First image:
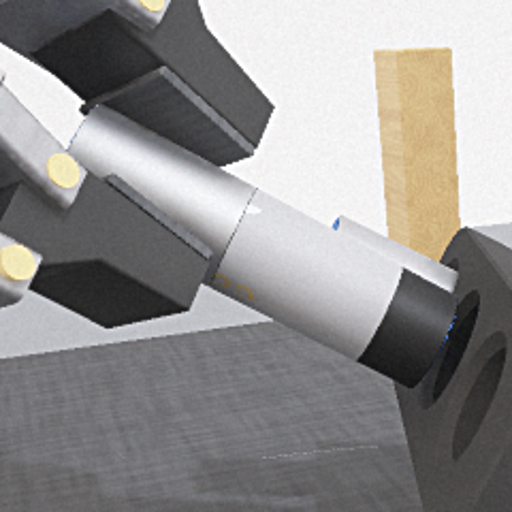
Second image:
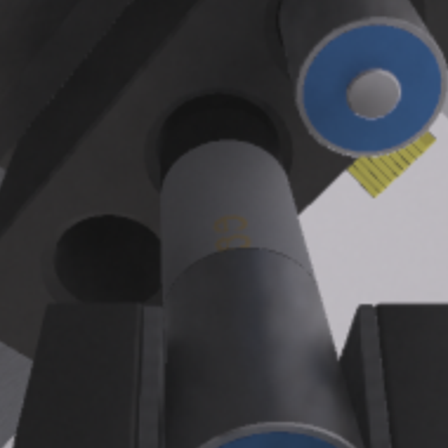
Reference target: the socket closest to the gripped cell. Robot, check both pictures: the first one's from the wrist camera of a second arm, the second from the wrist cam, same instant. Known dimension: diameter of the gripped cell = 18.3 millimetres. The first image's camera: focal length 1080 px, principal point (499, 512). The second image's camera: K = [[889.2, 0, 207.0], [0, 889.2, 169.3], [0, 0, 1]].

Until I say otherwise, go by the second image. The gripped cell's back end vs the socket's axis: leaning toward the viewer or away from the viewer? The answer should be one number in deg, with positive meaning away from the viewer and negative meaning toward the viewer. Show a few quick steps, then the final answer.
Tip at (219, 162)
50 mm back along its center line: (253, 386)
If it were straight, that would be at (226, 393)
The difference has a component of 5.4 px toward the viewer
At about 7.38 px/mm, that's 5.4 / 7.38 = 0.7 mm
Its back end leans asin(0.7 / 50) = 1° that way, so its tip points away from the viewer
Answer: -1
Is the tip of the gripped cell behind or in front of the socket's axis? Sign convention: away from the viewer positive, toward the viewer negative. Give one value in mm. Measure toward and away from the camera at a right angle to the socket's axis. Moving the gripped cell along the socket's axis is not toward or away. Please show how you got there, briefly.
The second image: tip at (219, 162), socket at (218, 155)
The first image: tip at (434, 343), socket at (448, 349)
Let g be the gap along the axis, d the offset away from the second image's camera, and s the offset to the right in the second image
s ≈ 0.2 mm
In the second image it looks 1.0 mm out along the axis: 0.47 g + 0.88 d = 1.0
In the first image it looks 2.7 mm out along the axis: 0.97 g - 0.19 d + 0.11 s = 2.7
Solving: g = 2.7 mm, d = -0.3 mm
Answer: -0.3
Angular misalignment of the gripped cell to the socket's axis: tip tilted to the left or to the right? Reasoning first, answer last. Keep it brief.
Tip at (219, 162)
50 mm back along its center line: (253, 386)
If it were straight, that would be at (226, 393)
The difference has a component of 27.7 px to the right
At about 9.76 px/mm, that's 27.7 / 9.76 = 2.8 mm
Its back end leans asin(2.8 / 50) = 3° that way, so its tip points to the left
Answer: left
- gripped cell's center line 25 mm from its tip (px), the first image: (305, 275)
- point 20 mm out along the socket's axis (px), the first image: (344, 301)
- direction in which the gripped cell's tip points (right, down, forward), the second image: [-0.06, -0.47, 0.88]
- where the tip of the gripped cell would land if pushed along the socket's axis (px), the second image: (219, 153)
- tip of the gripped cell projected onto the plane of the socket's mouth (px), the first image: (448, 349)
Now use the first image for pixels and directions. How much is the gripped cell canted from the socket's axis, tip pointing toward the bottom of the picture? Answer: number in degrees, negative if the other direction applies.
2
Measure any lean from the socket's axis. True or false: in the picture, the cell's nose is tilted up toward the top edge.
False
